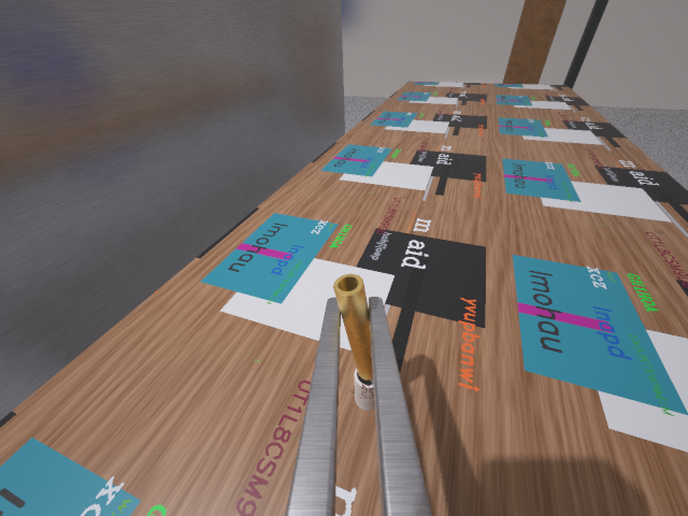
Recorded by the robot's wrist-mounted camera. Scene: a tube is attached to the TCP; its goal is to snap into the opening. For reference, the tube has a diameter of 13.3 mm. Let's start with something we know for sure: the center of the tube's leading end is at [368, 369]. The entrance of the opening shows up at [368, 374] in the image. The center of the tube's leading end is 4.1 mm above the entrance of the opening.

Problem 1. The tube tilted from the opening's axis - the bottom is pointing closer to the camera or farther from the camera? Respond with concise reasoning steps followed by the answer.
Bottom at [368, 369]
50 mm back along its center line: [356, 318]
If it were straight, that would be at [370, 315]
The difference has a component of 3.1 px closer to the camera
At about 1.6 px/mm, that's 3.1 / 1.6 = 1.9 mm
Its top leans asin(1.9 / 50) = 2° that way, so its bottom points farther from the camera
=> farther
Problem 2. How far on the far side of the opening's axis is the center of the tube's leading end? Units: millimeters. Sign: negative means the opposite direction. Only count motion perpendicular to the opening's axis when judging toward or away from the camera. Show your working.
Bottom at [368, 369], opening at [368, 374]
Gap along the axis ≈ 4.1 mm
Pushed straight in, it lands at [368, 373]
Its miss has a component of 1.2 px farther from the camera
Scale that way ≈ 1.53 px/mm
Offset = 1.2 / 1.53 = 0.8 mm
=> 0.8
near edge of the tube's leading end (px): [368, 380]
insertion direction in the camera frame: [0.03, 0.76, 0.65]
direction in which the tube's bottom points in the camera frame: [0.17, 0.73, 0.66]
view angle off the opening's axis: 29°
